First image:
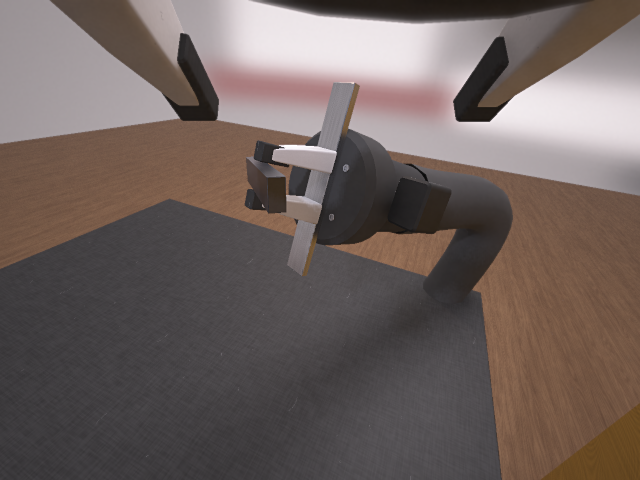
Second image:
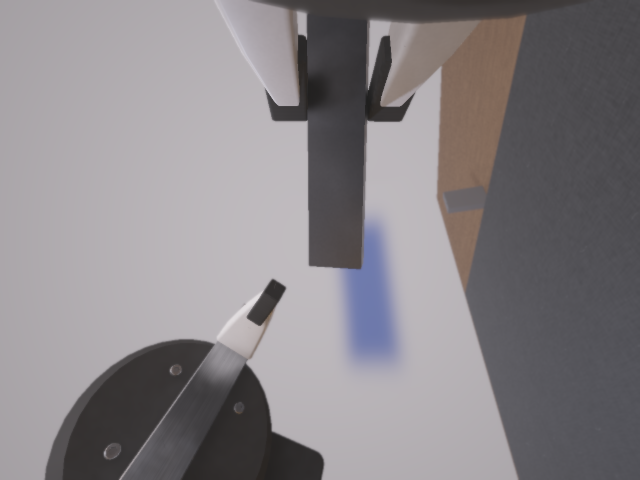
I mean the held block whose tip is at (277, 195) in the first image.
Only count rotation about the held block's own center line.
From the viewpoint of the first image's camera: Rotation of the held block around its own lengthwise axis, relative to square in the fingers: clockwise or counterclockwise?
counterclockwise

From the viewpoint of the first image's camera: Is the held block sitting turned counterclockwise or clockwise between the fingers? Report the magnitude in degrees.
15° counterclockwise
